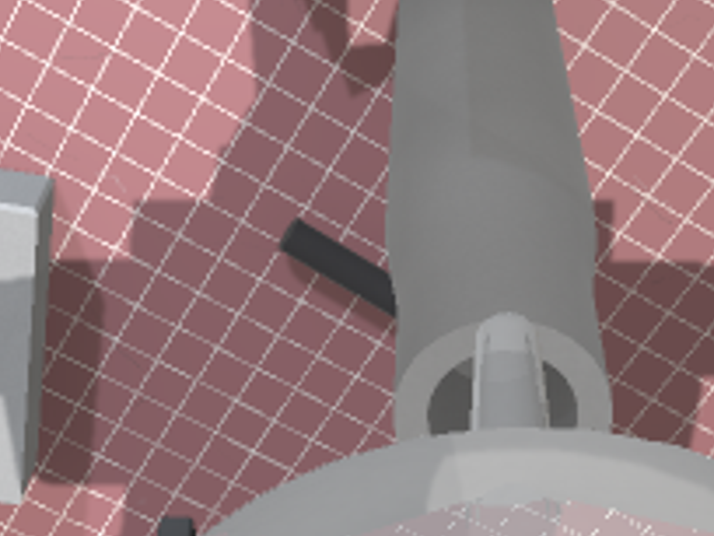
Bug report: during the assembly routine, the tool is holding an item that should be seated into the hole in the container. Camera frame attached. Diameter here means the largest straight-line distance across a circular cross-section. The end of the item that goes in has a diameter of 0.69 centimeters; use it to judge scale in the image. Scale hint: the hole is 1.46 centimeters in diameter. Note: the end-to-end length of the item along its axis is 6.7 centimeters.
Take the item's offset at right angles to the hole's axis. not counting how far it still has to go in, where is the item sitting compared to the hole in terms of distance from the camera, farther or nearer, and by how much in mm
nearer, 14.1 mm
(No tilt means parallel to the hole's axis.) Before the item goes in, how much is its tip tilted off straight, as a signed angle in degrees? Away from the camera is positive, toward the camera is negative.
+2°
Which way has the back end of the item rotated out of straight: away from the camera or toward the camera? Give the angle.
Toward the camera, 2°
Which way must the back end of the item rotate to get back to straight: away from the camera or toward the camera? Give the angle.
Away from the camera, 2°
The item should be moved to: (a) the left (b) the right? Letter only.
a
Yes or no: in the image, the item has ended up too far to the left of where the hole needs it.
No
